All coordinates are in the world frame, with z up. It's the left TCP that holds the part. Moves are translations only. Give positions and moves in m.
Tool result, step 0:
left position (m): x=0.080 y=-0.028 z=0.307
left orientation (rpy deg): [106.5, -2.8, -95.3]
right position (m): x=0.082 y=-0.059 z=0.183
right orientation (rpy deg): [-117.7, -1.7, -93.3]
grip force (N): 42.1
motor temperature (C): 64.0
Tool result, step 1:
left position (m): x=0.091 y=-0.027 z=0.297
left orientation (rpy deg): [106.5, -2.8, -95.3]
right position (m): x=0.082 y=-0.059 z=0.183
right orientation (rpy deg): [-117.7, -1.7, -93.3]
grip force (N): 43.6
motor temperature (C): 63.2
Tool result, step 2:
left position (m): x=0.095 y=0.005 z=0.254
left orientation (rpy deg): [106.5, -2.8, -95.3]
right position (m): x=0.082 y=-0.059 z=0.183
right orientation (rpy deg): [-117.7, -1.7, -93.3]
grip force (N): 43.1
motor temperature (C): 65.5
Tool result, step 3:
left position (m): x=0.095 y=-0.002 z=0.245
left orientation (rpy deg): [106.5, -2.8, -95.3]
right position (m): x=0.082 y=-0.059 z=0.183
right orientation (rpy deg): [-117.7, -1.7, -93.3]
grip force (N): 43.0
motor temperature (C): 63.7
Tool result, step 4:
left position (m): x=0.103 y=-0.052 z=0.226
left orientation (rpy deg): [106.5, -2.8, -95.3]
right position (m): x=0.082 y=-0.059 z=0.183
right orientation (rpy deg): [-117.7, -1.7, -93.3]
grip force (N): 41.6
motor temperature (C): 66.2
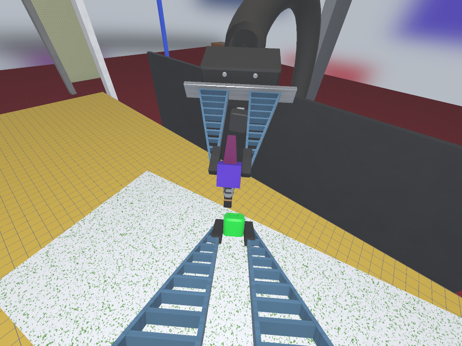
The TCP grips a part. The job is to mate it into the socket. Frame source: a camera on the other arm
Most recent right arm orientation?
[-117.7, -1.7, -93.3]

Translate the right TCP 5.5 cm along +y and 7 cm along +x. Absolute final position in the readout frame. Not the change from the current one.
x=0.152 y=-0.004 z=0.183
